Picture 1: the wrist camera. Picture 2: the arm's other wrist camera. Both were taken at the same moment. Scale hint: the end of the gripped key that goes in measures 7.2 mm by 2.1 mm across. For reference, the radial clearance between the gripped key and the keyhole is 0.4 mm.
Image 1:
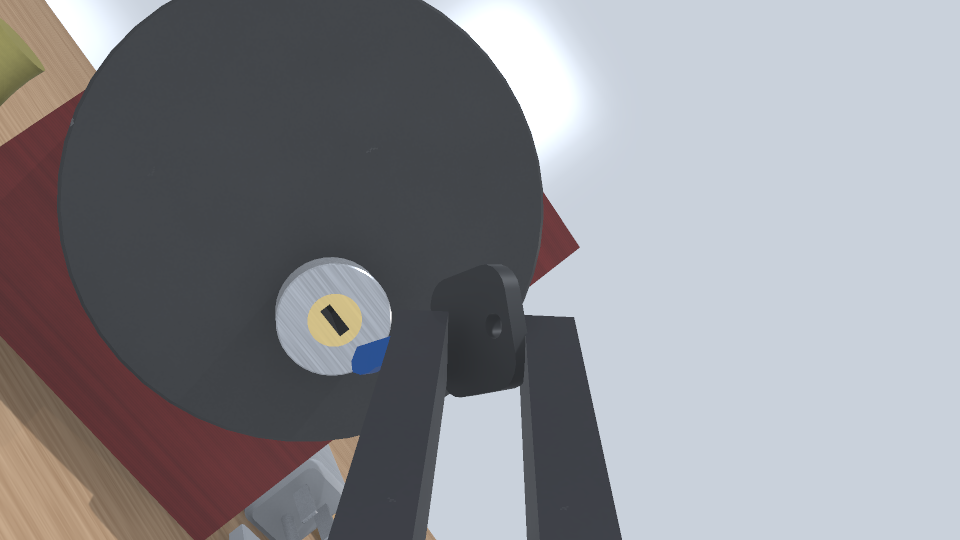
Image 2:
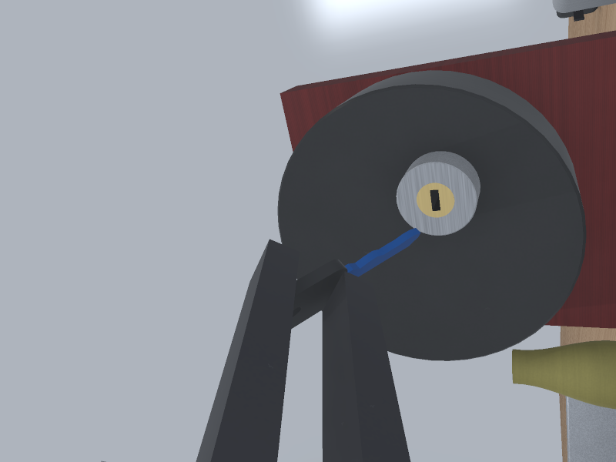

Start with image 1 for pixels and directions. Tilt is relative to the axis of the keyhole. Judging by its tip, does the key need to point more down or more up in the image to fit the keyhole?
up
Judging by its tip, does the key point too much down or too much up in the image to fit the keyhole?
down
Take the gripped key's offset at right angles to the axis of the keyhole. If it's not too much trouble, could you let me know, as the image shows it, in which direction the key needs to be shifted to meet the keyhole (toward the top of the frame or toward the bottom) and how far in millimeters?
Toward the top of the frame, 2.9 mm
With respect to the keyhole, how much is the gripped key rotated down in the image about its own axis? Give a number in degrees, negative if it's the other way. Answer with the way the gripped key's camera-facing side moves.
-36
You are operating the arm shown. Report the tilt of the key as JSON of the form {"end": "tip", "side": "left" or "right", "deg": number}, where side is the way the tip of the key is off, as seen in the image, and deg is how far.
{"end": "tip", "side": "left", "deg": 24}
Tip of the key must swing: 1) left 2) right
2
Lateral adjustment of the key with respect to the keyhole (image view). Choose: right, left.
Left
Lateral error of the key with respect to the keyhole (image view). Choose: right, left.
Right
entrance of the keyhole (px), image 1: [334, 320]
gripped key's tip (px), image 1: [356, 366]
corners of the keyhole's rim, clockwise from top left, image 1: [320, 311], [329, 304], [349, 329], [340, 336]
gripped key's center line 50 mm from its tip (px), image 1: [516, 320]
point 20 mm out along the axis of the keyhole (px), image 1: [342, 338]
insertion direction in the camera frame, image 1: [-0.26, -0.13, 0.96]
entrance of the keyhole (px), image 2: [435, 200]
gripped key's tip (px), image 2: [417, 232]
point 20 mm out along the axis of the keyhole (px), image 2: [425, 223]
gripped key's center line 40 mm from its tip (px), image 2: [310, 296]
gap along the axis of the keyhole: 33.8 mm
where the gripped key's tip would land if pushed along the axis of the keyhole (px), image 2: [435, 191]
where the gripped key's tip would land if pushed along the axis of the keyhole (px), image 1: [341, 331]
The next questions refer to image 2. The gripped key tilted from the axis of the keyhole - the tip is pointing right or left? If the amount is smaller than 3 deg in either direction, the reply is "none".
right
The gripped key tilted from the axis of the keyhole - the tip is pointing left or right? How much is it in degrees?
right, 27 deg
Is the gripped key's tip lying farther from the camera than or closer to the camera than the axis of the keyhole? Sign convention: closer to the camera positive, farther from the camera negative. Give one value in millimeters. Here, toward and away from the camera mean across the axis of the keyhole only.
3.1
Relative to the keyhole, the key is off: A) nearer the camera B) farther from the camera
A
